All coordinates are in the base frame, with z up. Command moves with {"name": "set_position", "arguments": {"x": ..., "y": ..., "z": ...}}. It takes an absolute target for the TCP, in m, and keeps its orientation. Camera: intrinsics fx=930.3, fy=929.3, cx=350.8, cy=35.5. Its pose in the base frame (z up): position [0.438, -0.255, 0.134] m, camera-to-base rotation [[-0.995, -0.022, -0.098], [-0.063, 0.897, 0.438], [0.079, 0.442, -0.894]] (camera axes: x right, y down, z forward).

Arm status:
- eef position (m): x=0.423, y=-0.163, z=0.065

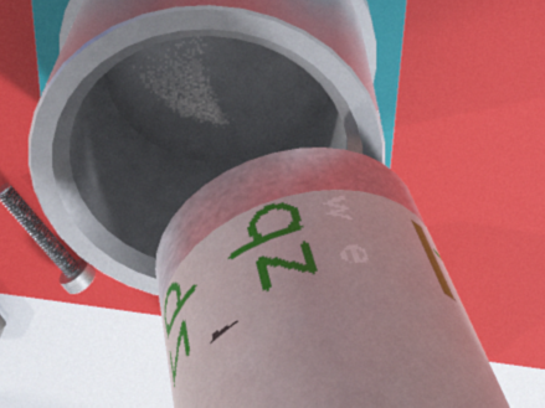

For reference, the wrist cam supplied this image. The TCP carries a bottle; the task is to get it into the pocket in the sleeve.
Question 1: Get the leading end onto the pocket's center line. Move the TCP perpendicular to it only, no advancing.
{"name": "set_position", "arguments": {"x": 0.434, "y": -0.173, "z": 0.065}}
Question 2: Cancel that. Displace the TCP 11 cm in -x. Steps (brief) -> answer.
Now at x=0.423, y=-0.163, z=0.065
Move by x=-0.110, y=0.000, z=0.000
x: 0.423 - 0.110 = 0.313
y: -0.163 + 0.000 = -0.163
z: 0.065 + 0.000 = 0.065
Final answer: {"name": "set_position", "arguments": {"x": 0.313, "y": -0.163, "z": 0.065}}
